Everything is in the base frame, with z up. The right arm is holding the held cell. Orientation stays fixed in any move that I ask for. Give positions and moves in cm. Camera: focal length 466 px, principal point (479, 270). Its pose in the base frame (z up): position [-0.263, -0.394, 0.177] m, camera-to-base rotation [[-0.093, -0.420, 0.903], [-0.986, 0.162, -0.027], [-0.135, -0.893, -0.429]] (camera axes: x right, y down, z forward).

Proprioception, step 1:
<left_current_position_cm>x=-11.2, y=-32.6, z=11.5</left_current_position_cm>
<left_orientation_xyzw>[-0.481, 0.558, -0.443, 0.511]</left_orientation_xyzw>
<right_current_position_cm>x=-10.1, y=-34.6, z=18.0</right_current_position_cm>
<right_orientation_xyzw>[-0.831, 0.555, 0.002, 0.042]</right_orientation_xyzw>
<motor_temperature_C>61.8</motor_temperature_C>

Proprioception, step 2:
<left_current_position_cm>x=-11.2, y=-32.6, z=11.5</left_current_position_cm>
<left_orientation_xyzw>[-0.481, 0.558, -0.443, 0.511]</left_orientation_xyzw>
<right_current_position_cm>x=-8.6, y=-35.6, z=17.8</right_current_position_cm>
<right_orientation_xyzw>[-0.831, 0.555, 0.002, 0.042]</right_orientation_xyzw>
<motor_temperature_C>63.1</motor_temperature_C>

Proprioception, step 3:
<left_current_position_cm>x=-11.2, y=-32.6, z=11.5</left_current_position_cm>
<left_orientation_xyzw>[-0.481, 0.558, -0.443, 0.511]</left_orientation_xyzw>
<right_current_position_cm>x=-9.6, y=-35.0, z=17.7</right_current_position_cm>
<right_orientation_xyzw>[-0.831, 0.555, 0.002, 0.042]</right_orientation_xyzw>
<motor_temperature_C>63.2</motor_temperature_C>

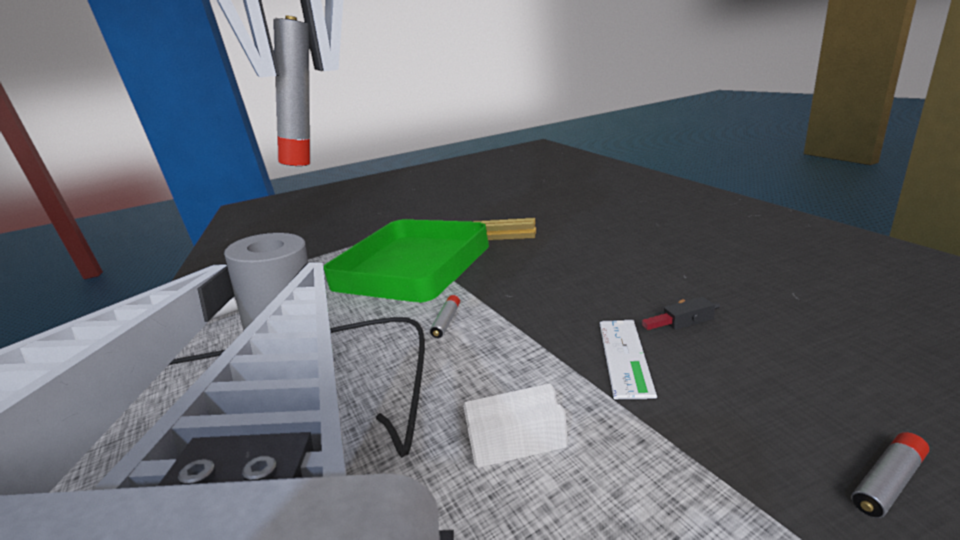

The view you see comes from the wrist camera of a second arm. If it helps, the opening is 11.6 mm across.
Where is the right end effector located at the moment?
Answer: x=-9.6, y=-35.0, z=17.7
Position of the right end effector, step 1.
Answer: x=-10.1, y=-34.6, z=18.0
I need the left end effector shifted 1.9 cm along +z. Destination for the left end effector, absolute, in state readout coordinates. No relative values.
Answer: x=-11.2, y=-32.6, z=13.4
